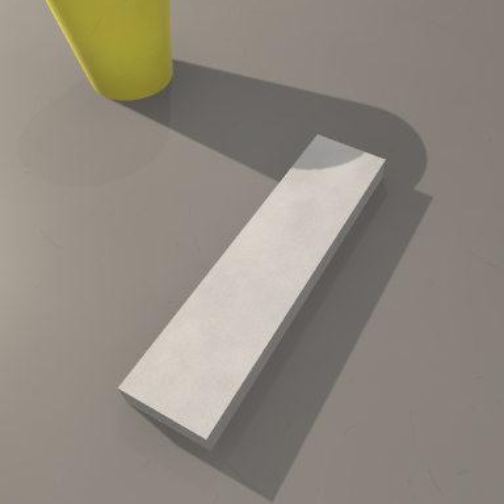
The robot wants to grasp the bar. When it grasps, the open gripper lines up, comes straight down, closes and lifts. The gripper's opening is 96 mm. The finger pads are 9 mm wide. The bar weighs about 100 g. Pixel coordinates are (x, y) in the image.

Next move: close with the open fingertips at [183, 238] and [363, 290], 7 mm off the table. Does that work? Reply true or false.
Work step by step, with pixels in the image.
Way in: clear.
The fingers overlap it by 8 mm from their tips.
Width at the pads: 45 mm
Once gripped, the pads press on it about 10° from head-on.
Weight: about 100 g
Center of mass: [273, 264], 1 mm horizontally from the middle of where it's gripped
The pads can hold that.
Answer: true
